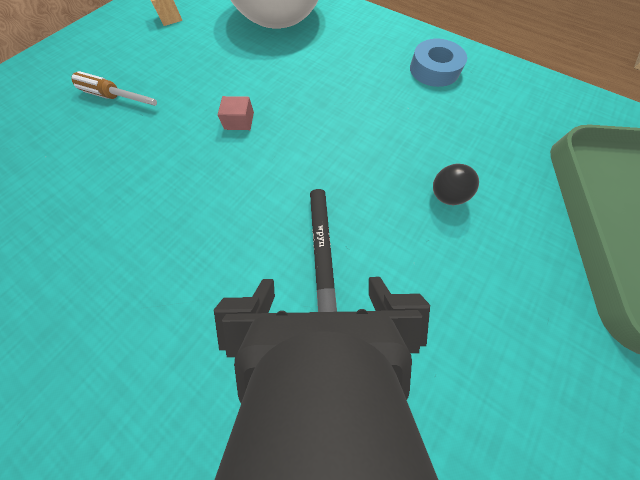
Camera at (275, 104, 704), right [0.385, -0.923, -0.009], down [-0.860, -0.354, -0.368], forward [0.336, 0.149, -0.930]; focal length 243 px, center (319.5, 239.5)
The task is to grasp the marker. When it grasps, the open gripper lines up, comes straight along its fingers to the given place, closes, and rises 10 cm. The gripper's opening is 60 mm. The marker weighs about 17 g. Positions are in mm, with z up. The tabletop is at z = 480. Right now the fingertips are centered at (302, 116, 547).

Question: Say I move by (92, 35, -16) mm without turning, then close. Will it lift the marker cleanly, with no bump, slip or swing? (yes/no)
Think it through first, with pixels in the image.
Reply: Open fingertips: (289, 175) and (360, 173)
Their height above the table: 52 mm
Way in: clear.
Between the pads: nothing. They close 57 mm to the side of it.
Answer: no

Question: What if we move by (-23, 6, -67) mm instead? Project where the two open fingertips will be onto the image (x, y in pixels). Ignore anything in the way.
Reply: (271, 323) and (340, 322)

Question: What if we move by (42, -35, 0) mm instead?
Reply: (347, 250) and (436, 248)
